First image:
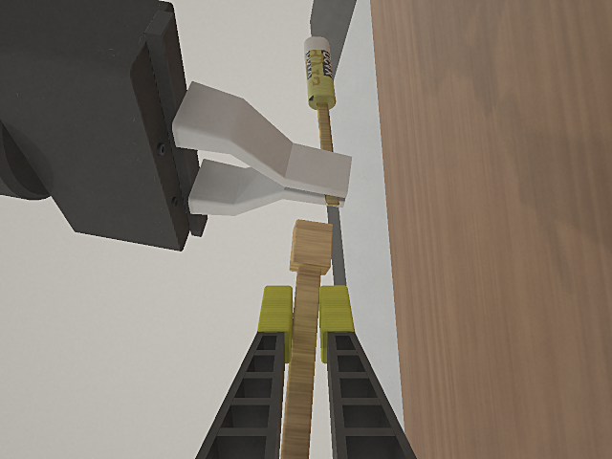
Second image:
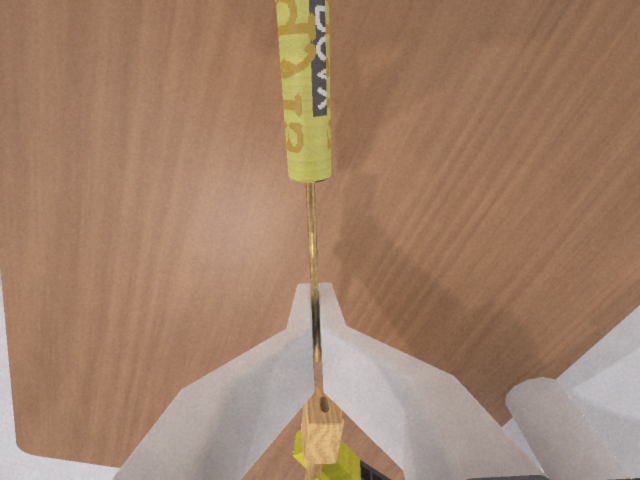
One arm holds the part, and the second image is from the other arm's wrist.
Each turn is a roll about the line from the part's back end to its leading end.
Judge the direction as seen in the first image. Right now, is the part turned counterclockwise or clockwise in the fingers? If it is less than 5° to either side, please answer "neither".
clockwise
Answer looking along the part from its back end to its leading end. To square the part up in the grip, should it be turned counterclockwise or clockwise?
counterclockwise
